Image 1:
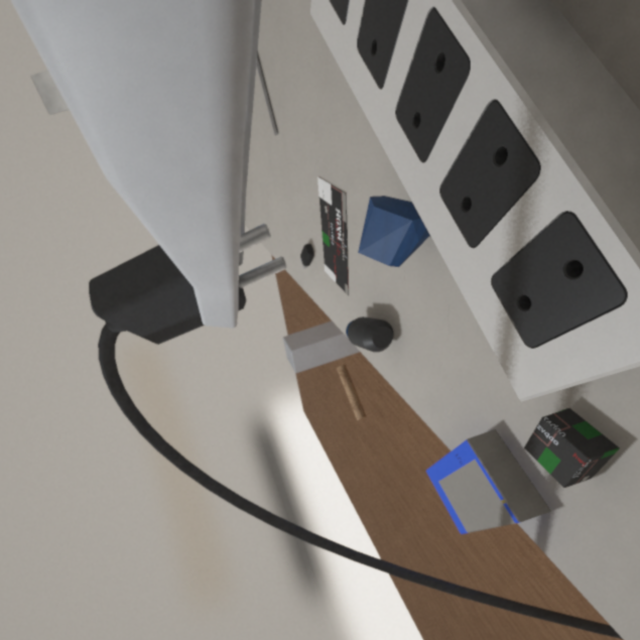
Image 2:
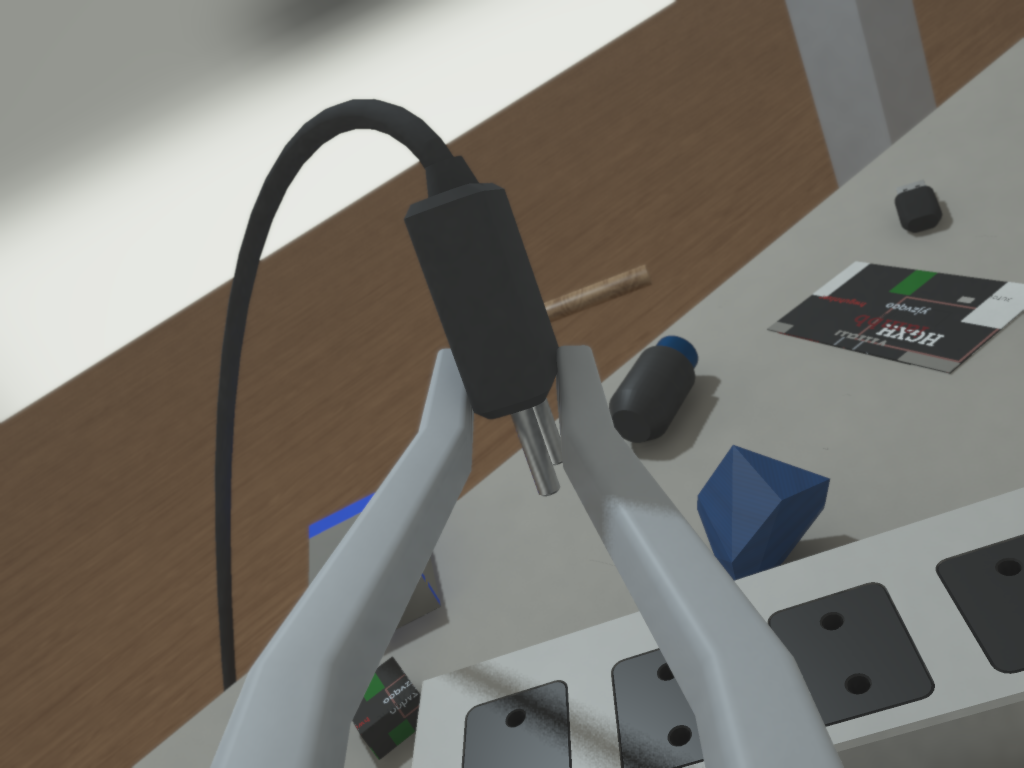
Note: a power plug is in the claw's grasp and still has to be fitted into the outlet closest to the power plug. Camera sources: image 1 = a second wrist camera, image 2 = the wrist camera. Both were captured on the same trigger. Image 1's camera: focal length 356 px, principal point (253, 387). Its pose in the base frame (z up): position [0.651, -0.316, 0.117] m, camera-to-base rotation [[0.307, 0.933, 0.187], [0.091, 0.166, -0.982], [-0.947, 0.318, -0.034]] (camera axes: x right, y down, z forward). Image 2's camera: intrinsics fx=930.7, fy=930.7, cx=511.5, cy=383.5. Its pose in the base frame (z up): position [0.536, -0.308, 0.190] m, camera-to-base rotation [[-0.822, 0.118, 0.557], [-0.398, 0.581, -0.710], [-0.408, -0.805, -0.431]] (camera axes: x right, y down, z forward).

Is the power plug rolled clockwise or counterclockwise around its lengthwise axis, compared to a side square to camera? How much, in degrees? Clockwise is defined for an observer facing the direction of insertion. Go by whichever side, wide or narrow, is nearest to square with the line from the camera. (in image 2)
10° clockwise
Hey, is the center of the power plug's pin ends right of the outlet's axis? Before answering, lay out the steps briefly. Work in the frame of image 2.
Tip at (554, 476), outlet at (673, 702)
Gap along the axis ≈ 69.2 mm
Pushed straight in, it lands at (671, 707)
Its miss has a component of 3.8 px left
Scale that way ≈ 4.36 px/mm
Offset = 3.8 / 4.36 = 0.9 mm
Answer: no
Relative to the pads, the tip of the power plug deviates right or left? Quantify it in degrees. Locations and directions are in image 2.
18° right
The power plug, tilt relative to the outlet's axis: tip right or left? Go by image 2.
left
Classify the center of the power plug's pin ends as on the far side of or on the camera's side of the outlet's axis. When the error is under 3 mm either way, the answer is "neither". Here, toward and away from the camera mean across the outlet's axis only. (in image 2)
neither
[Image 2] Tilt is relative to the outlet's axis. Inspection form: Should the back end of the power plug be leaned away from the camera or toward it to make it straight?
The back end should be leaned 16° toward the camera.
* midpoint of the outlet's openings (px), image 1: (481, 182)
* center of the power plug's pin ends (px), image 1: (277, 247)
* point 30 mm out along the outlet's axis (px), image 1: (393, 210)
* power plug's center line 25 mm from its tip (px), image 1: (206, 279)
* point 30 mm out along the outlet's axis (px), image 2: (627, 610)
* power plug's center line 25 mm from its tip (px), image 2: (512, 358)
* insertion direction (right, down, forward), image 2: [0.41, 0.80, 0.43]
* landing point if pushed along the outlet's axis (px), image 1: (484, 180)
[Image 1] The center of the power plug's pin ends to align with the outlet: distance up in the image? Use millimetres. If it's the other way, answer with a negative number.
-0.2
